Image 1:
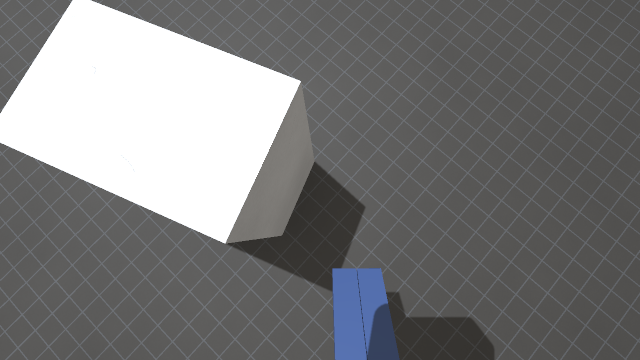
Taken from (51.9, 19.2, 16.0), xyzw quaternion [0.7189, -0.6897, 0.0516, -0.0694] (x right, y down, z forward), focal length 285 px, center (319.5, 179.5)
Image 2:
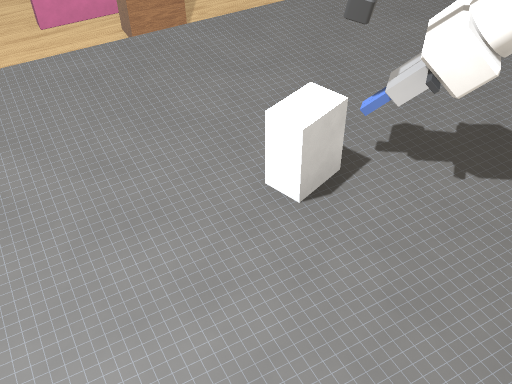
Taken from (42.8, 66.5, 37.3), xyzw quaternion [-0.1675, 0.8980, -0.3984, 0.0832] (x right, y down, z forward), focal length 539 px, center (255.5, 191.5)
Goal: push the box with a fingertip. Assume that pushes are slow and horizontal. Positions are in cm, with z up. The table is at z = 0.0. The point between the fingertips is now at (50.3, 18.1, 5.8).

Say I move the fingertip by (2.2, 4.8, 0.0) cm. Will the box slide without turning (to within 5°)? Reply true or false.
false

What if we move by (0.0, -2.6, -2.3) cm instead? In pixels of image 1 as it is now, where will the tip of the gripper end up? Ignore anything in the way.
(412, 270)

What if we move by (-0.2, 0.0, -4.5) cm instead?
(346, 265)
